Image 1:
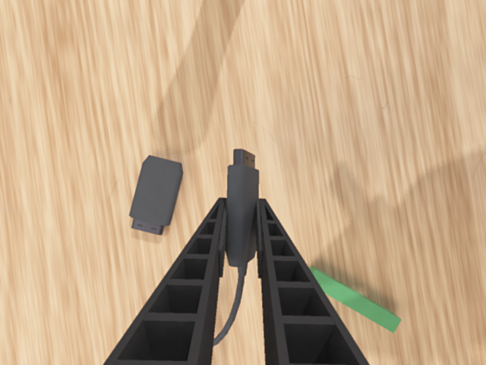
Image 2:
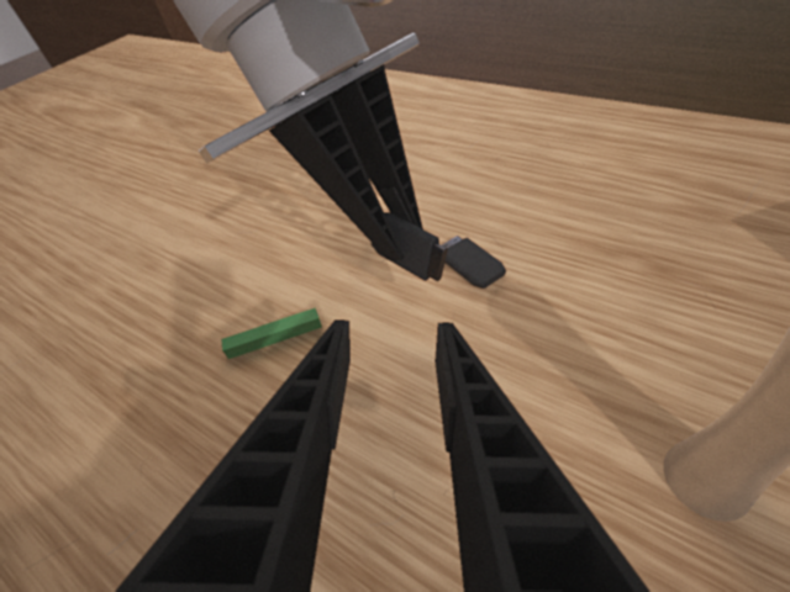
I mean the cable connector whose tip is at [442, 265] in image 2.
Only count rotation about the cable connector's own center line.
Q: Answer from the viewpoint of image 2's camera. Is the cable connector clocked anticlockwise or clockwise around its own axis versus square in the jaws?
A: clockwise
